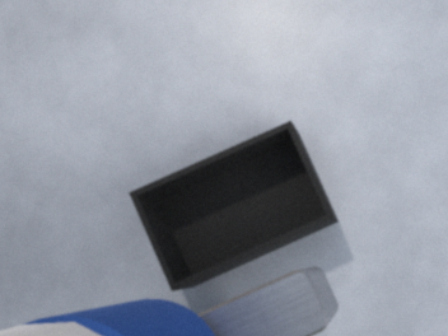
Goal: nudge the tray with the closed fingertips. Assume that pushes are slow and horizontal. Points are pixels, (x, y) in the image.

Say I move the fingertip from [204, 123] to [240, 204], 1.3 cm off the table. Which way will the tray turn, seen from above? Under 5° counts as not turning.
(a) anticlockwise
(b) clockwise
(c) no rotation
c
